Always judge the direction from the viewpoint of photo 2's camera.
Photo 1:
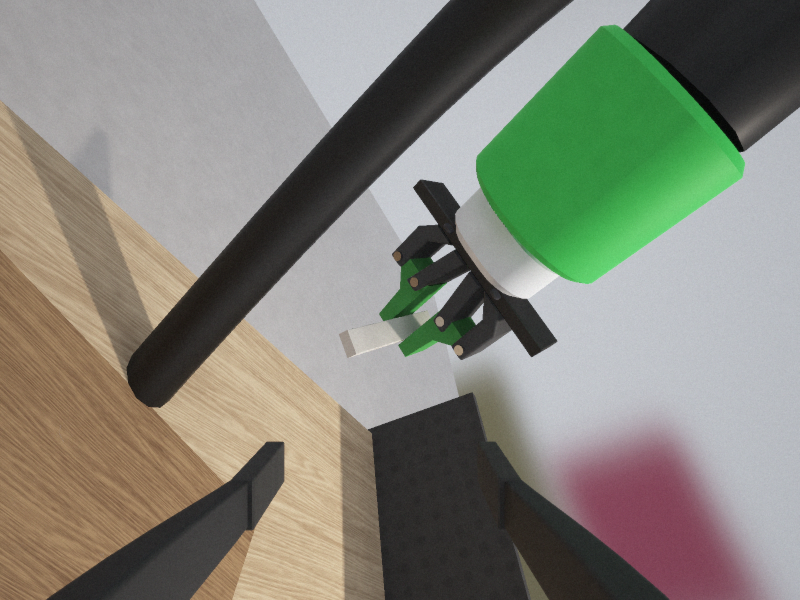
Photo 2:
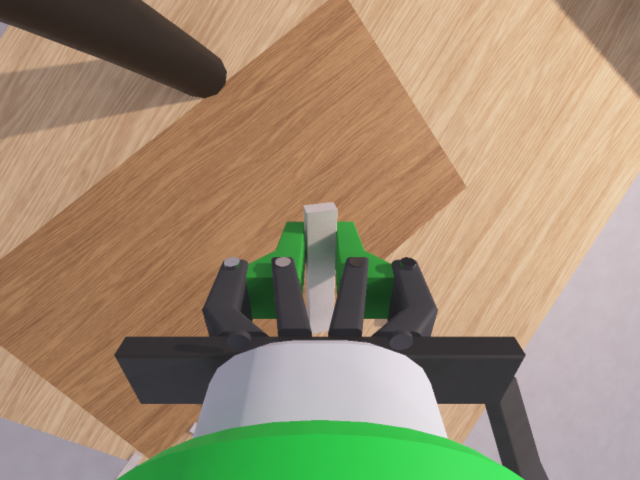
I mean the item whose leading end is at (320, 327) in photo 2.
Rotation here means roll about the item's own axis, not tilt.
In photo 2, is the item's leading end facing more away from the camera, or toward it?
Away
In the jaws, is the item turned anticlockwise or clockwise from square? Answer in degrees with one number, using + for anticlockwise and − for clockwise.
14
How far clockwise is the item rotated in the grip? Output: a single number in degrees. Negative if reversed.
-14
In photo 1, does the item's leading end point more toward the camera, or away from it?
Toward
